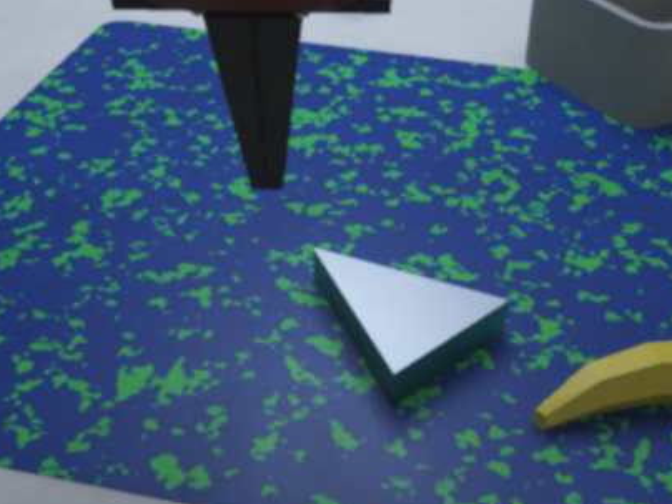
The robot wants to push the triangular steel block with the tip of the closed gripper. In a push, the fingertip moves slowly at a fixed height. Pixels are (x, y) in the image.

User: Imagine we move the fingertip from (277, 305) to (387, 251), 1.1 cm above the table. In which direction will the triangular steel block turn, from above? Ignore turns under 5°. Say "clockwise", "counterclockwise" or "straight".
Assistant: clockwise
